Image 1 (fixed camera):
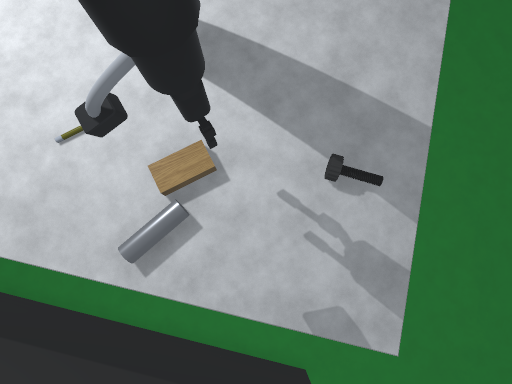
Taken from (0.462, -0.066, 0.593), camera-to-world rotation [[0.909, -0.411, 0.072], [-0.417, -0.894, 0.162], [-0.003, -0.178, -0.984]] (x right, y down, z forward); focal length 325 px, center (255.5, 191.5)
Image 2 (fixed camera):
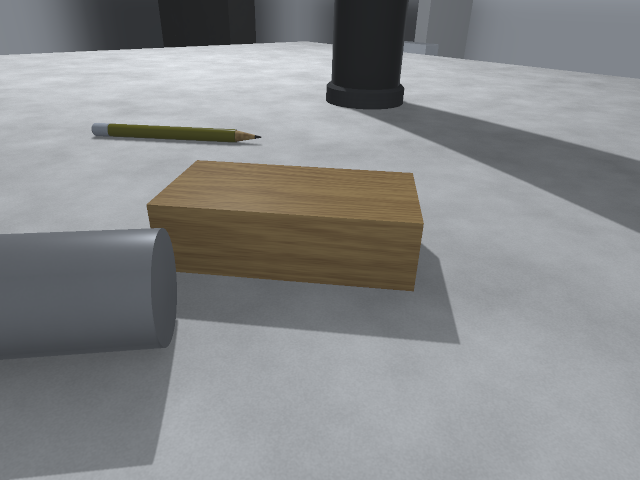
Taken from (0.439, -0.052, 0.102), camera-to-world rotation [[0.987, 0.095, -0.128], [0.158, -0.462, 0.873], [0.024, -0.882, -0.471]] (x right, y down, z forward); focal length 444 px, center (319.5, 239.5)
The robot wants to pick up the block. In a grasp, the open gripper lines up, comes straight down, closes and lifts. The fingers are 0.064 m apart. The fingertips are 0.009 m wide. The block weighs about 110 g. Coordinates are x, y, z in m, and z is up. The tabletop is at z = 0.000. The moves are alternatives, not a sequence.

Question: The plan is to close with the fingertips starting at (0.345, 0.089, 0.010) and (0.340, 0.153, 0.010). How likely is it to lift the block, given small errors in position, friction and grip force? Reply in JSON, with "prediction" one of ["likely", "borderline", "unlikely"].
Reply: {"prediction": "borderline"}

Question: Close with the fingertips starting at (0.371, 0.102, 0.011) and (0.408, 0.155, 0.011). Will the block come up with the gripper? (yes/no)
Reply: no

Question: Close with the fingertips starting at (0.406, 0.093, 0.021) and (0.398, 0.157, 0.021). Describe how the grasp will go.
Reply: It's held firmly, and lifts cleanly.

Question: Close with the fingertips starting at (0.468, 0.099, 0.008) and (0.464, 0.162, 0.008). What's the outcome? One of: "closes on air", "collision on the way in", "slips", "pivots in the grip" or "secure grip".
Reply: closes on air

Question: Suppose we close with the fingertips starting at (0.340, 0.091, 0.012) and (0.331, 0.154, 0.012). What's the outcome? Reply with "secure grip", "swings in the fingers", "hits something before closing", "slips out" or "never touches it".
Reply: never touches it

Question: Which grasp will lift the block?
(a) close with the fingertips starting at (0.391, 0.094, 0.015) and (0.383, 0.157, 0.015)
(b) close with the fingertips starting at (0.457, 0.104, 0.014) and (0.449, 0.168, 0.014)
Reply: (a)
